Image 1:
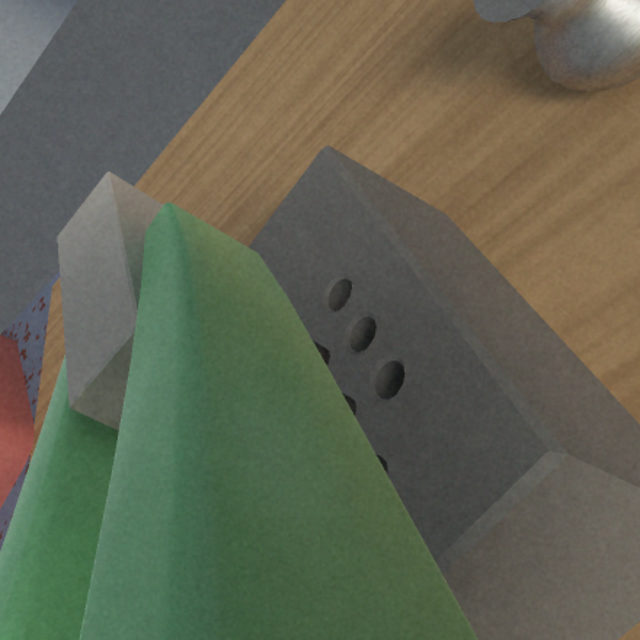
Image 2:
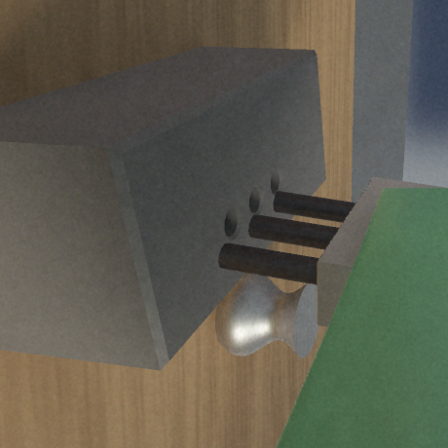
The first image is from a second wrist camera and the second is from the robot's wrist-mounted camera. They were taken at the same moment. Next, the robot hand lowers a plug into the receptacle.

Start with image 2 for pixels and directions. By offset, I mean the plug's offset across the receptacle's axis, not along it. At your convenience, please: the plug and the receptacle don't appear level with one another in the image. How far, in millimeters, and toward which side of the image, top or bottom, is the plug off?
Toward the bottom, 5.6 mm
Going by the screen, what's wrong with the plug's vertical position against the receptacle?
It's low
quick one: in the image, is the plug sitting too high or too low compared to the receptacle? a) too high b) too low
b
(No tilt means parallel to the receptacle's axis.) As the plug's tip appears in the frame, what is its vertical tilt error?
Tip tilted up
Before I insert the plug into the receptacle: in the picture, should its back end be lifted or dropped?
Lifted
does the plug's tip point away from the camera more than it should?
no
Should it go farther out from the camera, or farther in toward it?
Farther out from the camera, 19.7 mm.
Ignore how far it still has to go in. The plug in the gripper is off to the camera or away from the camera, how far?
To the camera, 19.7 mm.
